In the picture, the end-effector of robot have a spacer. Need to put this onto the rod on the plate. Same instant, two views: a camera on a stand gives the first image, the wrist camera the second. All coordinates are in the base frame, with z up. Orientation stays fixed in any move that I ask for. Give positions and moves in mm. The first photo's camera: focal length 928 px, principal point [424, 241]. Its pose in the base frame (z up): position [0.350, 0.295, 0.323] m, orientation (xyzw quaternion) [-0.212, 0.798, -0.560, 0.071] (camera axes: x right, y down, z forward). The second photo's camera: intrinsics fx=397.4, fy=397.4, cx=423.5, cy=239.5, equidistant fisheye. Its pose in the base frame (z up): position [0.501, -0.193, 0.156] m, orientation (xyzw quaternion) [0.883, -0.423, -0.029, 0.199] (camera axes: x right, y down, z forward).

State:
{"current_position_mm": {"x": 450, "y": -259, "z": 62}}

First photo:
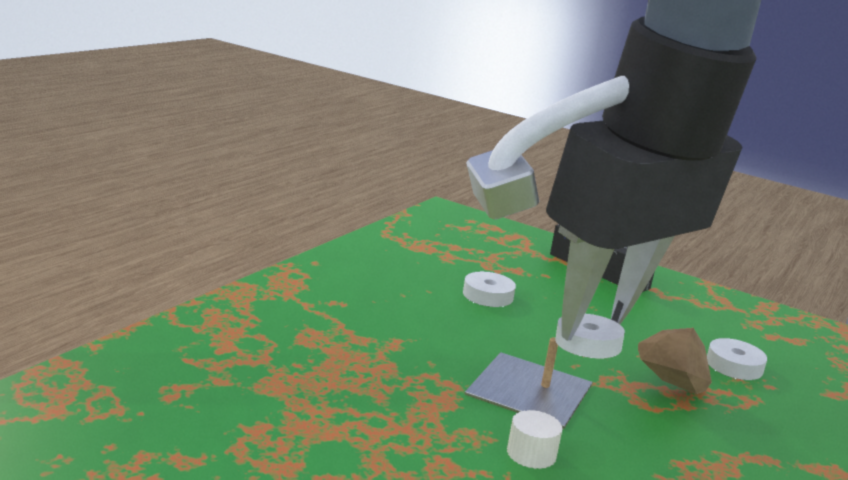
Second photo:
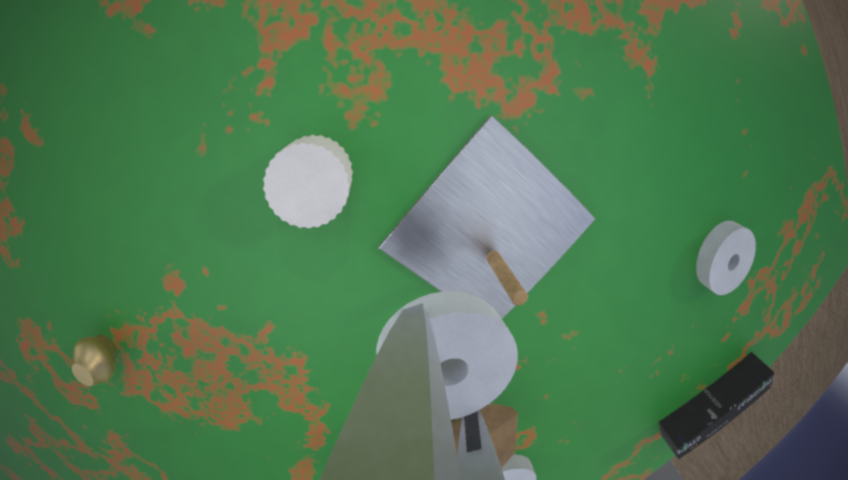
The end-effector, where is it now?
{"x": 450, "y": -259, "z": 62}
